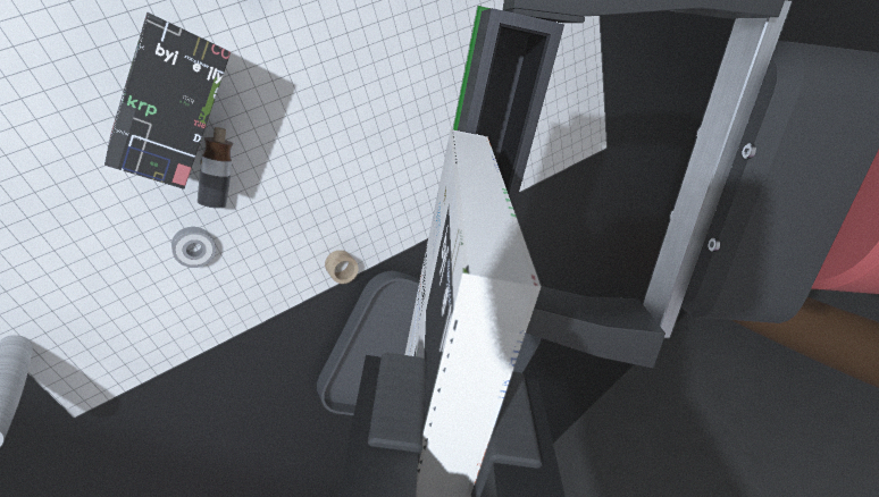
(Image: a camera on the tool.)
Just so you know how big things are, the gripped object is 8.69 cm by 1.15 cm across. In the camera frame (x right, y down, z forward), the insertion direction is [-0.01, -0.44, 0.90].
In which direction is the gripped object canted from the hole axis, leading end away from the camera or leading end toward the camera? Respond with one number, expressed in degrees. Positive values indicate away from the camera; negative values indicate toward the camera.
-2.3

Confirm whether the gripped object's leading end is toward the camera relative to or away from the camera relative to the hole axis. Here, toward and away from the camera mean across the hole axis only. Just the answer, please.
away

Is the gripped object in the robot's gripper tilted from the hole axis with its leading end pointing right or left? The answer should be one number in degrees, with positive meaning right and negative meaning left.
1.1
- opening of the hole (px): (488, 180)
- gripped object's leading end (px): (441, 258)
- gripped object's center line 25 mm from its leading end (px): (441, 296)
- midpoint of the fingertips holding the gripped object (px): (442, 405)
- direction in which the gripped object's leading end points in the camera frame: [0.00, -0.48, 0.88]
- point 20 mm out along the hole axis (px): (495, 199)
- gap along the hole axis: 2.6 mm
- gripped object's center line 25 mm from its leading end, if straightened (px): (442, 293)
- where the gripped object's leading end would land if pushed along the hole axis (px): (441, 255)
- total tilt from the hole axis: 2.5°
